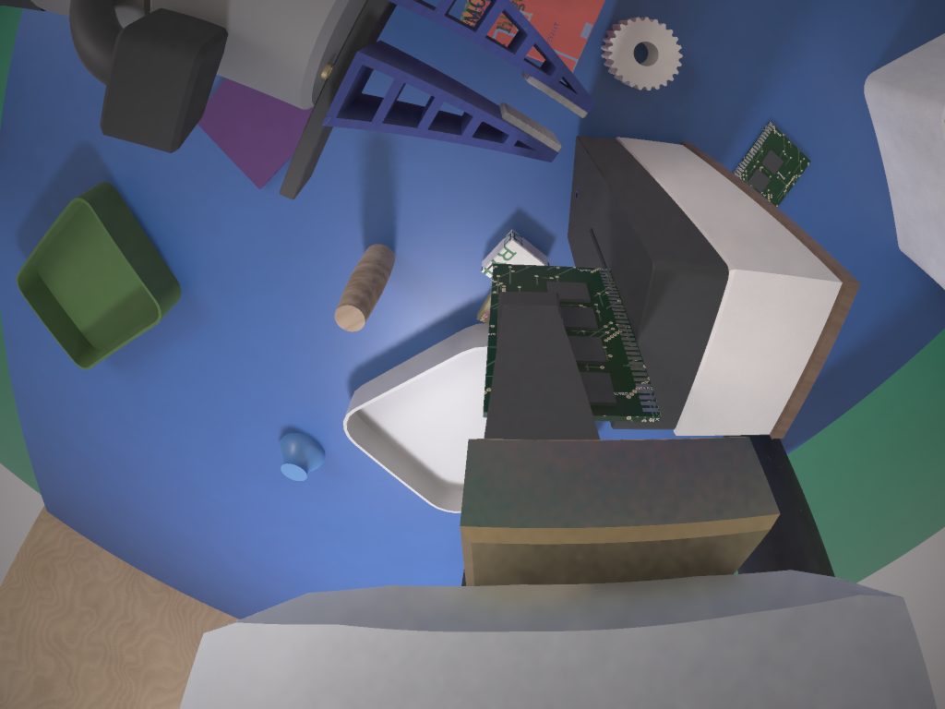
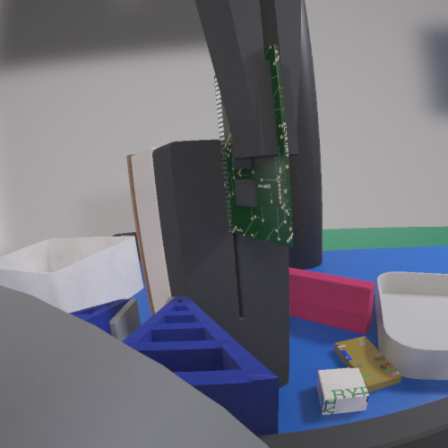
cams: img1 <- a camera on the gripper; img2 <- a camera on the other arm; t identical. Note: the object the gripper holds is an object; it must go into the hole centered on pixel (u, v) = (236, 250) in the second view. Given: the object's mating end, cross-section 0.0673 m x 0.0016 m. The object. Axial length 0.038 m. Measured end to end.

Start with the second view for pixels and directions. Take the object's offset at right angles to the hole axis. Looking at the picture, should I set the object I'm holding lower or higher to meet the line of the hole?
lower

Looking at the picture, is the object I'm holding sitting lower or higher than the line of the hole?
higher

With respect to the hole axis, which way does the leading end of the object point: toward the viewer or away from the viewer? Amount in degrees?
0.0°

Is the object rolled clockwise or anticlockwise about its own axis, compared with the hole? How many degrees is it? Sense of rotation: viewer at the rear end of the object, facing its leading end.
0.7° anticlockwise

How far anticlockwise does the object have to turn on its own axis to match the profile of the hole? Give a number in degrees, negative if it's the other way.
-0.7

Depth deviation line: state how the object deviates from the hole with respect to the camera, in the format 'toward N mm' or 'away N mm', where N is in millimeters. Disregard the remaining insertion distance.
toward 12 mm

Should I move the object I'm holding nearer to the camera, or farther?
I should move it farther.
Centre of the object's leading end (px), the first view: [631, 329]
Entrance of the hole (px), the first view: [604, 265]
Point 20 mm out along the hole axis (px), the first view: [547, 262]
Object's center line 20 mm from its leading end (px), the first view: [558, 326]
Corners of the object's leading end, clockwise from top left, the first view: [610, 270], [660, 412], [658, 417], [610, 275]
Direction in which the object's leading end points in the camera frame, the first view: [1.00, 0.04, -0.06]
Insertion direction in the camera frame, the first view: [1.00, 0.04, -0.06]
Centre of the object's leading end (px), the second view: [222, 152]
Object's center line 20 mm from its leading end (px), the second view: [251, 148]
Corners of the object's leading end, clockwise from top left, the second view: [213, 78], [217, 79], [231, 228], [227, 228]
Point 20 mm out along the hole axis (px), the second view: [264, 260]
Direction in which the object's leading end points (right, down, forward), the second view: [-0.55, -0.22, 0.80]
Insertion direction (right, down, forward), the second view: [-0.55, -0.22, 0.80]
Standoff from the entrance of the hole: 0 mm
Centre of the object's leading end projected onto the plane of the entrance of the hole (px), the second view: [222, 152]
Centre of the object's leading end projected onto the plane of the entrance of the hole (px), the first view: [631, 329]

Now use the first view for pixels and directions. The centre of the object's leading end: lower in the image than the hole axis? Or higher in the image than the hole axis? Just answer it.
Lower

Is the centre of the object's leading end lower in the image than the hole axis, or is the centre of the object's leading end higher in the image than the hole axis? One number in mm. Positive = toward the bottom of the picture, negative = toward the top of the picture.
19

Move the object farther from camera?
Yes
